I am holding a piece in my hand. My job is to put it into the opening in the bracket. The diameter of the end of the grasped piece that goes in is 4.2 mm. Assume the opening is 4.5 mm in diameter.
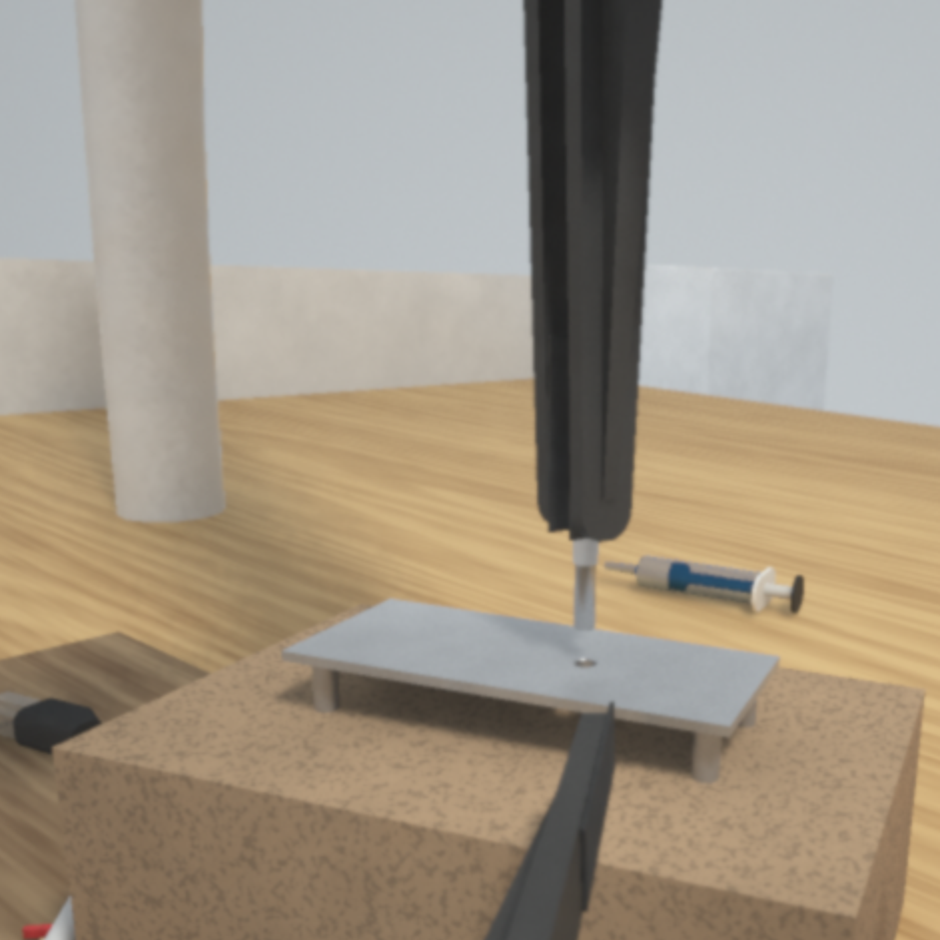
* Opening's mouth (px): (584, 662)
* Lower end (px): (584, 627)
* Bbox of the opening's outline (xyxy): [573, 658, 596, 667]
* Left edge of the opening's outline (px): (573, 662)
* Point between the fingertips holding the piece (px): (583, 533)
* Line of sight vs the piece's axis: 71°
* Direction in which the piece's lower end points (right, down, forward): [-0.05, 0.97, 0.25]
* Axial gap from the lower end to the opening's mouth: 6.7 mm
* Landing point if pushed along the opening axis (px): (584, 660)

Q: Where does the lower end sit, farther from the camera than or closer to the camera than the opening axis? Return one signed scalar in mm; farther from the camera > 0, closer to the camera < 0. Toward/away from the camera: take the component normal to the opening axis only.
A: 1.4

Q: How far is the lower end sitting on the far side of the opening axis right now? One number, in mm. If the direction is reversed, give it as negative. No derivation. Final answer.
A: 1.4
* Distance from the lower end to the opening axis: 1.4 mm
